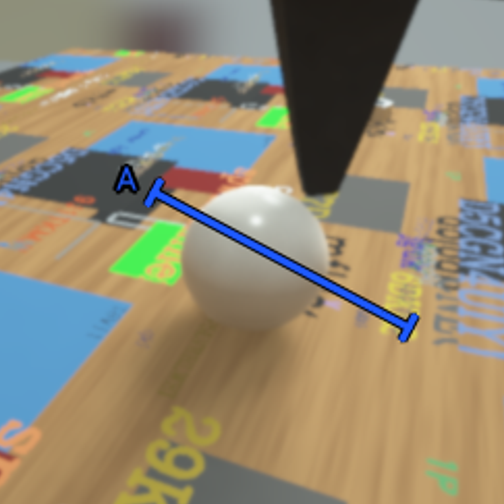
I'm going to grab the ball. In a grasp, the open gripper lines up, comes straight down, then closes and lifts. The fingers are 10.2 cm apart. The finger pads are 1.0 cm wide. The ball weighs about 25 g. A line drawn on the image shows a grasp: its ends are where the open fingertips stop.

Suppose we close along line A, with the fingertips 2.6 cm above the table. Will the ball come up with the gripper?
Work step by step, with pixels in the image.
Open fingertips: (154, 192) and (408, 327)
Way in: clear.
The fingers overlap it by 1.7 cm from their tips.
Width at the pads: 4.1 cm
Once gripped, the pads press on it about 10° from head-on.
Weight: about 25 g
Center of mass: (252, 259), 0.0 cm horizontally from the middle of where it's gripped
The pads can hold that.
Answer: Yes.
